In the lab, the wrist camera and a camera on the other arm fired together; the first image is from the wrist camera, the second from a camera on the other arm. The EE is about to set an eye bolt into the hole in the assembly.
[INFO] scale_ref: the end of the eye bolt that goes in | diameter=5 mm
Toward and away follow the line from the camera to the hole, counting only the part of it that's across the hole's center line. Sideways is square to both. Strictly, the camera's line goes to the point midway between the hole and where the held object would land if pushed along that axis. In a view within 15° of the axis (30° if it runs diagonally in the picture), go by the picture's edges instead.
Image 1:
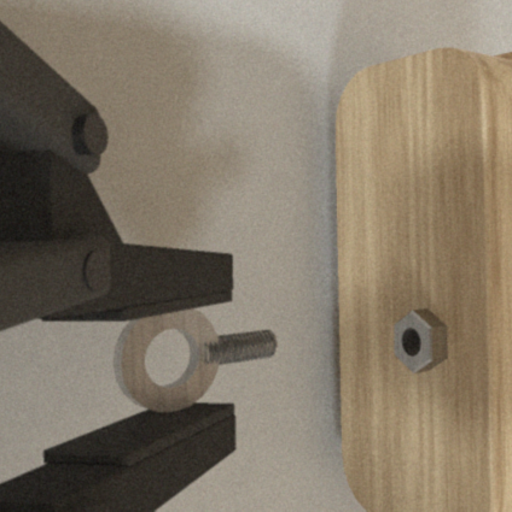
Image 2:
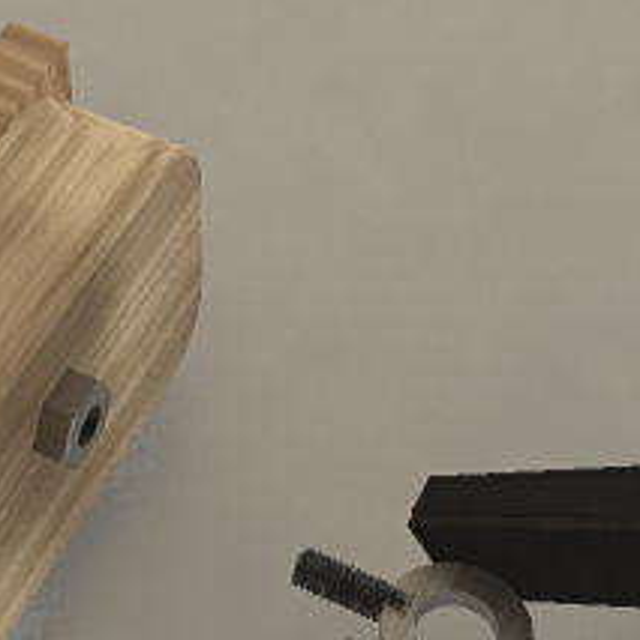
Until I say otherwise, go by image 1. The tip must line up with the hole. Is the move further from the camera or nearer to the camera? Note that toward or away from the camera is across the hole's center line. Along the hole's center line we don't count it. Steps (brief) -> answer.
Image 1: tip at (270, 343), hole at (411, 342)
Image 2: tip at (299, 565), hole at (89, 426)
Let g be the gap along the axis, d the offset away from image 1's camera, and s the offset downward in image 1
s ≈ -3.1 mm
In image 1 it looks 23.9 mm out along the axis: 0.74 g + 0.67 d + 0.01 s = 23.9
In image 2 it looks 27.9 mm out along the axis: 0.95 g + 0.29 d + 0.12 s = 27.9
Solving: g = 28.4 mm, d = 4.3 mm
Final answer: Nearer
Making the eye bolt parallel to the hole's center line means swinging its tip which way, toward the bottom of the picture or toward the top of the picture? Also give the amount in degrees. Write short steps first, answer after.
Tip at (270, 343)
20 mm back along its center line: (160, 358)
If it were straight, that would be at (159, 356)
The difference has a component of 1.6 px toward the bottom of the picture
At about 6.53 px/mm, that's 1.6 / 6.53 = 0.2 mm
Its tail end leans asin(0.2 / 20) = 1° that way, so its tip points toward the top of the picture
Final answer: Down, 1°
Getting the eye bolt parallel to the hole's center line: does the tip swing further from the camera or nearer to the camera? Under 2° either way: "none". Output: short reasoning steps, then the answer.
Tip at (270, 343)
20 mm back along its center line: (160, 358)
If it were straight, that would be at (159, 356)
The difference has a component of 0.8 px nearer to the camera
At about 2.94 px/mm, that's 0.8 / 2.94 = 0.3 mm
Its tail end leans asin(0.3 / 20) = 1° that way, so its tip points further from the camera
Final answer: none
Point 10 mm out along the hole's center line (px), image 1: (371, 347)
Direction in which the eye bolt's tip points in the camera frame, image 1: [0.71, -0.01, 0.70]
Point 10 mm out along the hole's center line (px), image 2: (164, 460)
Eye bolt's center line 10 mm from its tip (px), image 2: (381, 601)
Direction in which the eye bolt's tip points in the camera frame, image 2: [-0.85, -0.28, 0.45]
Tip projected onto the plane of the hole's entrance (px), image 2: (81, 464)
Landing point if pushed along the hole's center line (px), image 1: (394, 328)
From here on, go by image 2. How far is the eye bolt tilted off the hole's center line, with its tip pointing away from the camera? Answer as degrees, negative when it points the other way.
0
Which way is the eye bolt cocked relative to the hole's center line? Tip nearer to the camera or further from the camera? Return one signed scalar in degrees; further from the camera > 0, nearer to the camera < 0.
0
